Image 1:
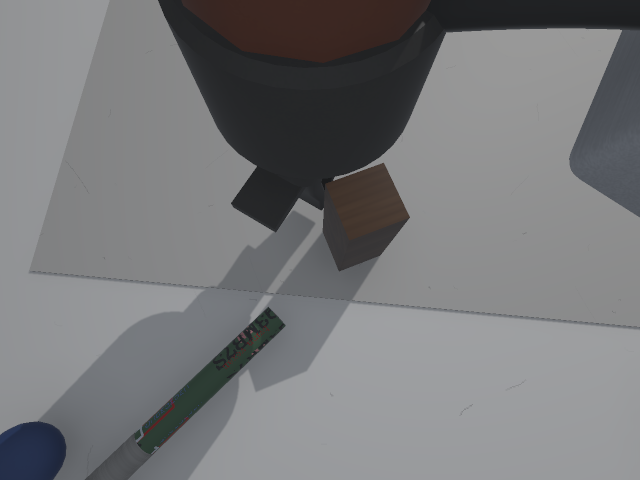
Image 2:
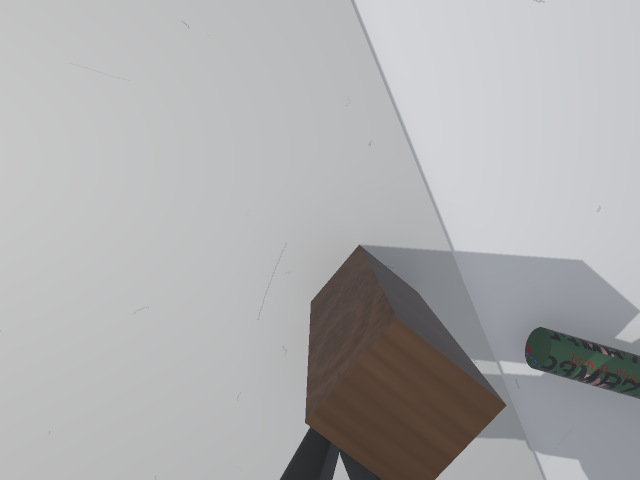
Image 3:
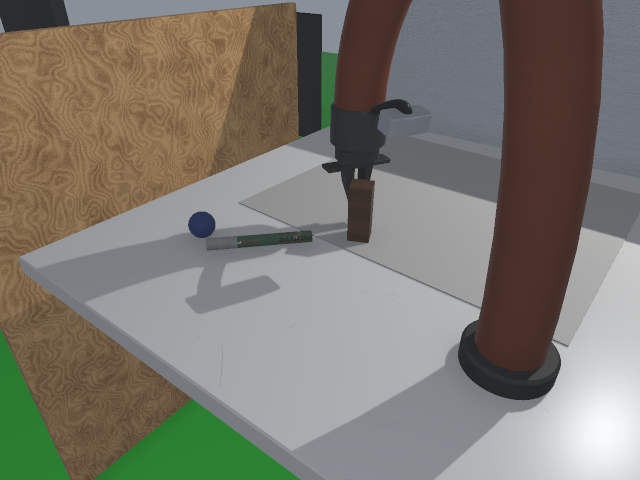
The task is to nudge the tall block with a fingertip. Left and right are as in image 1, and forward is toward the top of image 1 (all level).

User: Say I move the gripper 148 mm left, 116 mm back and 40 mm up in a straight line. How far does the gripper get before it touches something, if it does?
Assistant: All the way
